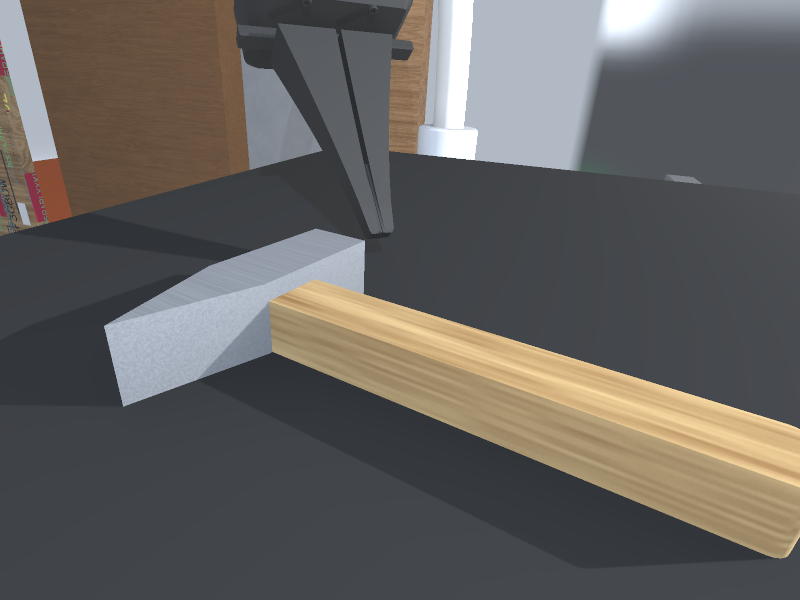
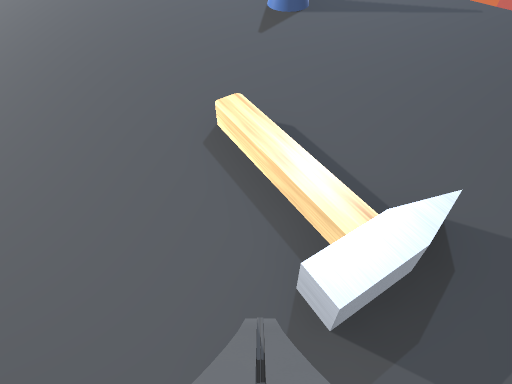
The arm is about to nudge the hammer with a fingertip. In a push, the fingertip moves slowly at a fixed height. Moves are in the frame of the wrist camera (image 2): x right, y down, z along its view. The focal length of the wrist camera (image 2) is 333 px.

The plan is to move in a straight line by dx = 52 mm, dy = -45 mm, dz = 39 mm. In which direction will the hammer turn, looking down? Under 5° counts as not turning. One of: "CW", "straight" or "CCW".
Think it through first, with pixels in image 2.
The push goes from [260, 326] to [354, 213].
In image 2, it goes mostly up.
The center of mass is at [366, 245]. Projected to the push's height, it's at [369, 238].
The push's line passes left of the center of mass.
Pushing up, left of the center of mass, turns it clockwise.
Answer: CW

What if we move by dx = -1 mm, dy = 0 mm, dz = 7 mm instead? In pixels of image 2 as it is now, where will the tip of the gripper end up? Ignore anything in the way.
[258, 319]
